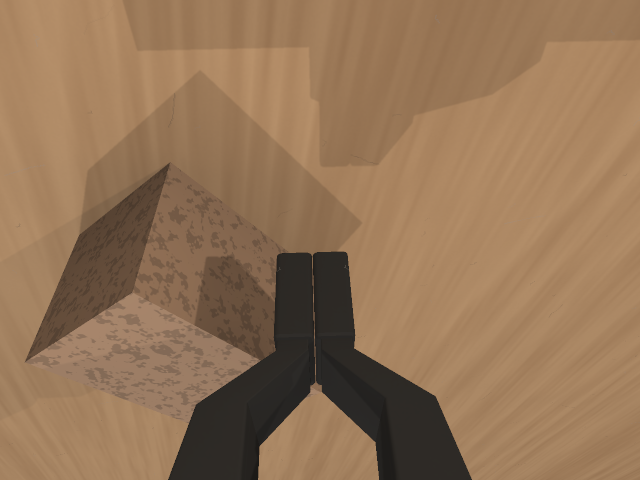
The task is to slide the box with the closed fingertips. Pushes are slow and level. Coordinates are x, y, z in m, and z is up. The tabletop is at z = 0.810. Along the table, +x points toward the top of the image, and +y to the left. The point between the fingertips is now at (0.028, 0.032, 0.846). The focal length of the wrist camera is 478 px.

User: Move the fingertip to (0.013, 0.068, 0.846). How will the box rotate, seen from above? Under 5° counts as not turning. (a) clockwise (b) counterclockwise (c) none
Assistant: b

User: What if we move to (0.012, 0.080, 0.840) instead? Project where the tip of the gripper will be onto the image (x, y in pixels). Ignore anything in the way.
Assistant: (149, 304)

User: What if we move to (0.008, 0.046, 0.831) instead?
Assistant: (269, 286)

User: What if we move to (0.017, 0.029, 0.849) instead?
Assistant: (327, 314)
